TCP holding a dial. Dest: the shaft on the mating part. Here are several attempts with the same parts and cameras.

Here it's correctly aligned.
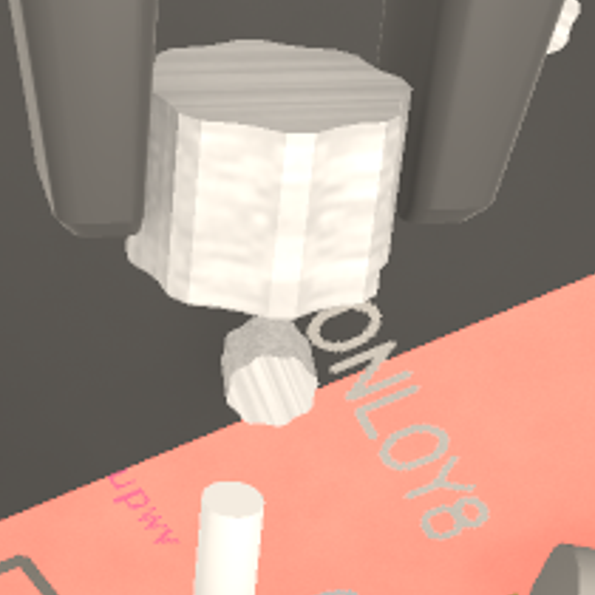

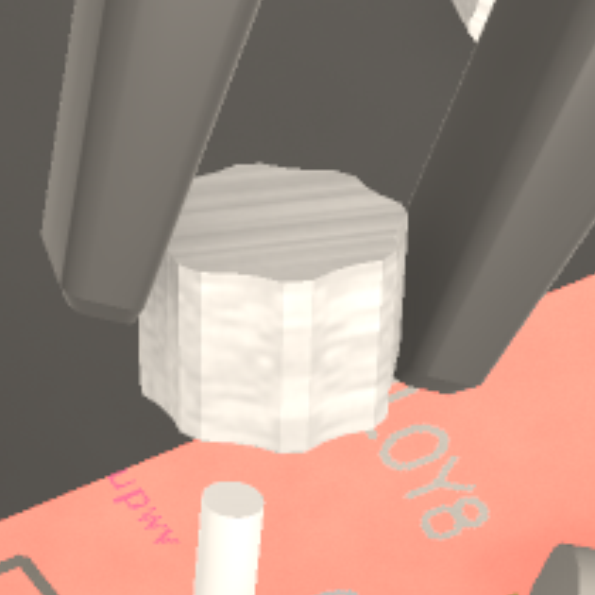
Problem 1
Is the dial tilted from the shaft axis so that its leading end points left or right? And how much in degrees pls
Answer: 4° right
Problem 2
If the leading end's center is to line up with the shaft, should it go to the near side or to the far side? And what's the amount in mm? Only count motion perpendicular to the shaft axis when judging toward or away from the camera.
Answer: 1.9 mm to the far side
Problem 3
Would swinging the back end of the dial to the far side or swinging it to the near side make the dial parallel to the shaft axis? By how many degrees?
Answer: 2° to the far side
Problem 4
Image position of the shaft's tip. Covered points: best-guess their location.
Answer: x=233, y=499
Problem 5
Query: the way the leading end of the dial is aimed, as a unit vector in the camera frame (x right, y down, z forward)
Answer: [0.05, 0.90, 0.44]

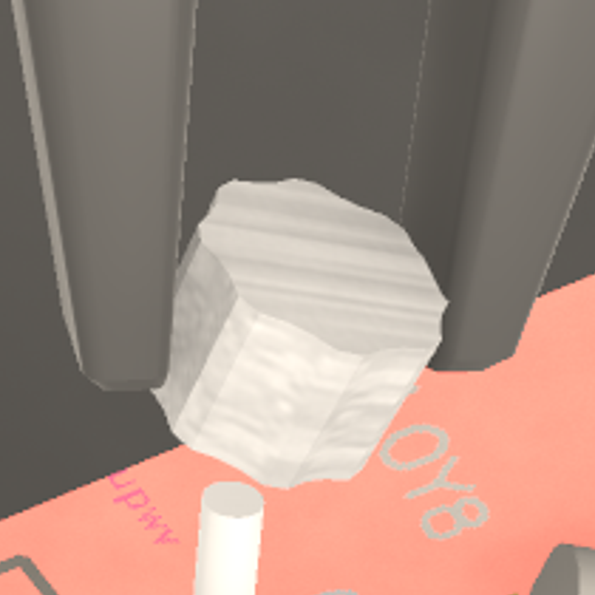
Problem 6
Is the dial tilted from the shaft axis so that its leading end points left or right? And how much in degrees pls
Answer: 17° left
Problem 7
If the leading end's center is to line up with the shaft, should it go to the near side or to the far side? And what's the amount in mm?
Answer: 1.0 mm to the far side
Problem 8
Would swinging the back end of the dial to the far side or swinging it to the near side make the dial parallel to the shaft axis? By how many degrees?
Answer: 10° to the far side
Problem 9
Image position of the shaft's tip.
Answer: x=233, y=499
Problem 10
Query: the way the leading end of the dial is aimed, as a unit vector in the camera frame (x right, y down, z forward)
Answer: [-0.28, 0.76, 0.59]

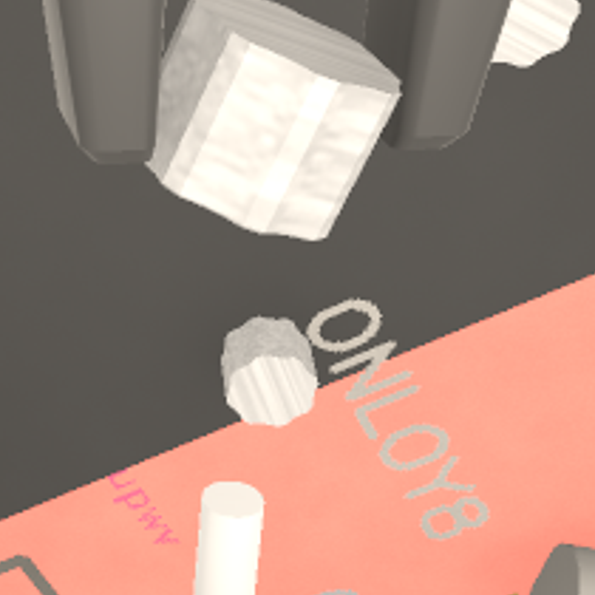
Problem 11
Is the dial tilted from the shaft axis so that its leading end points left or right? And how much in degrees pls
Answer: 20° left
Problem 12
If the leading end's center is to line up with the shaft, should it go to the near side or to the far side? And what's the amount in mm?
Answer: 17.8 mm to the near side
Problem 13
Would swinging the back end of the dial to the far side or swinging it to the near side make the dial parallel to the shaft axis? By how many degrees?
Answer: 4° to the near side
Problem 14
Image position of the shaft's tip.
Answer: x=233, y=499
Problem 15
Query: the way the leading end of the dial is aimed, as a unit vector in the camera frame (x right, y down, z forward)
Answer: [-0.37, 0.85, 0.38]

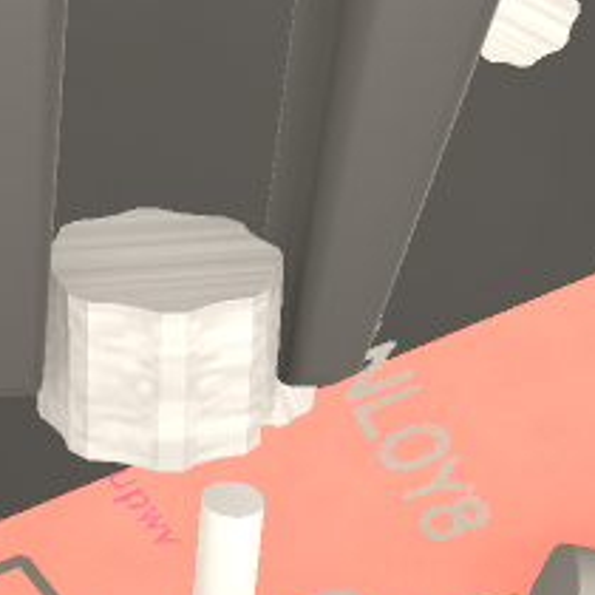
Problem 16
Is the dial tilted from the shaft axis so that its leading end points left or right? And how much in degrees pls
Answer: 2° right
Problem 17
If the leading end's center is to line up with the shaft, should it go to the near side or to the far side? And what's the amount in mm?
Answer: 4.1 mm to the near side
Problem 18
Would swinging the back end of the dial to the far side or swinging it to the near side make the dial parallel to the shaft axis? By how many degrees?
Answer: 1° to the near side
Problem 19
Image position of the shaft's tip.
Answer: x=233, y=499
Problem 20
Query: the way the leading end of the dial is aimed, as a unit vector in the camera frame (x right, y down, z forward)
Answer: [0.01, 0.92, 0.40]

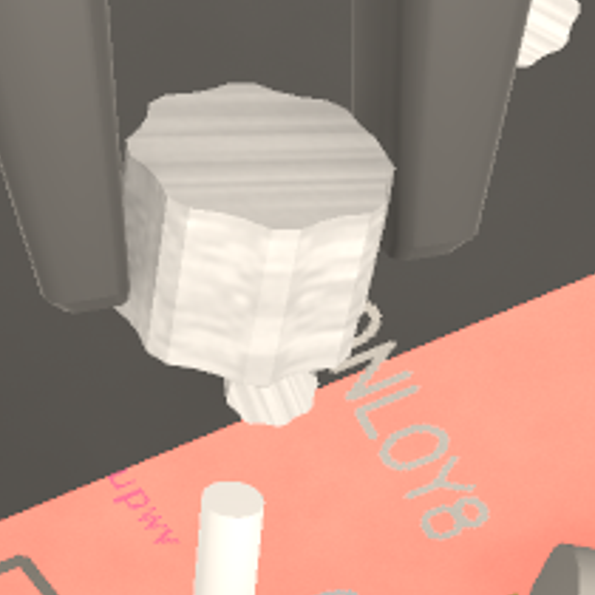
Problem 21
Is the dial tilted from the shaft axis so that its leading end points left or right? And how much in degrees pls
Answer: 4° left
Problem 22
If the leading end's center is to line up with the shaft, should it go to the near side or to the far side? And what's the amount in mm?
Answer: 0.9 mm to the near side
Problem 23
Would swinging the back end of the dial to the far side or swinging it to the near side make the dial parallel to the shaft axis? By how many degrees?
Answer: 9° to the far side
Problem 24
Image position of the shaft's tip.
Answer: x=233, y=499
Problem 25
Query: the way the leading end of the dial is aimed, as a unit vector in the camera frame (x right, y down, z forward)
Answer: [-0.06, 0.82, 0.57]

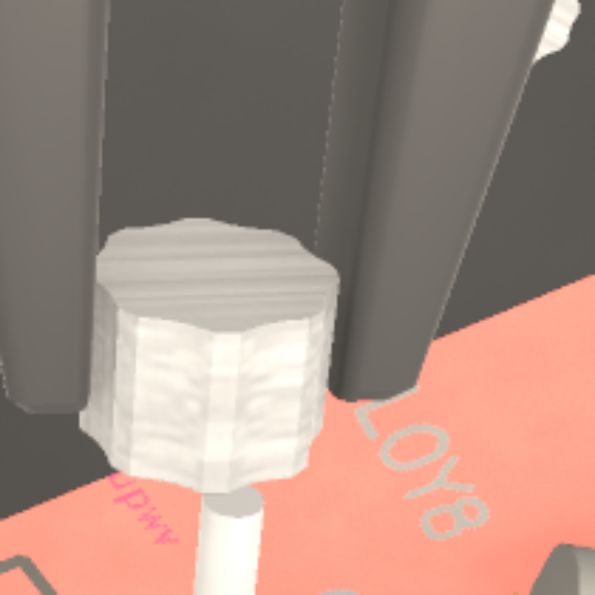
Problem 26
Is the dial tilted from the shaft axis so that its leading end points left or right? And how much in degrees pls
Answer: 0°
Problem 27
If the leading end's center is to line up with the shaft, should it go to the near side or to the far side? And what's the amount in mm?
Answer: 1.3 mm to the near side
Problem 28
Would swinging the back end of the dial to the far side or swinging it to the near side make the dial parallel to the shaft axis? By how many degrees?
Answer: 0°
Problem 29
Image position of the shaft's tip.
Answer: x=233, y=499
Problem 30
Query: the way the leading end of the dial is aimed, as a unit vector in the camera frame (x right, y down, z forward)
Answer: [-0.02, 0.91, 0.42]

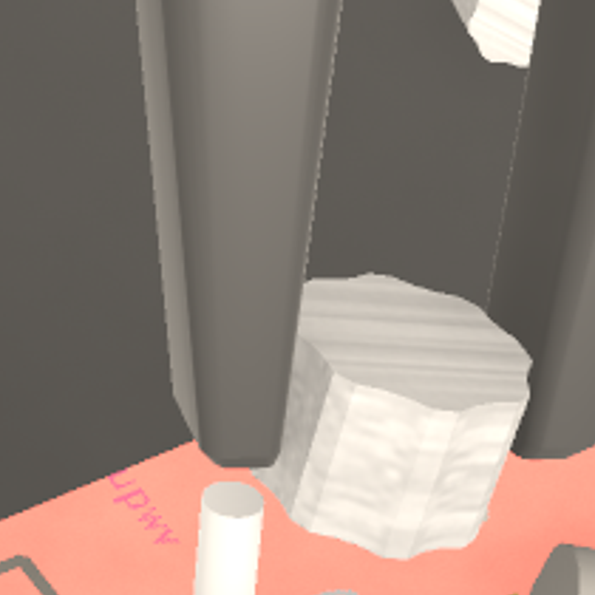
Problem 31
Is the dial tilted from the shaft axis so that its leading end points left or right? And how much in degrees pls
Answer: 8° left
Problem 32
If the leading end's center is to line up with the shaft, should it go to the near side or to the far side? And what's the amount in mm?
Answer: 3.2 mm to the near side
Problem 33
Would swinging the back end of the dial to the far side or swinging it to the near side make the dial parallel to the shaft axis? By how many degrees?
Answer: 1° to the far side
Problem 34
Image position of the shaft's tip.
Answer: x=233, y=499
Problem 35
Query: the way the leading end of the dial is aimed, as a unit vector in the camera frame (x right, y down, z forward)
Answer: [-0.16, 0.88, 0.46]
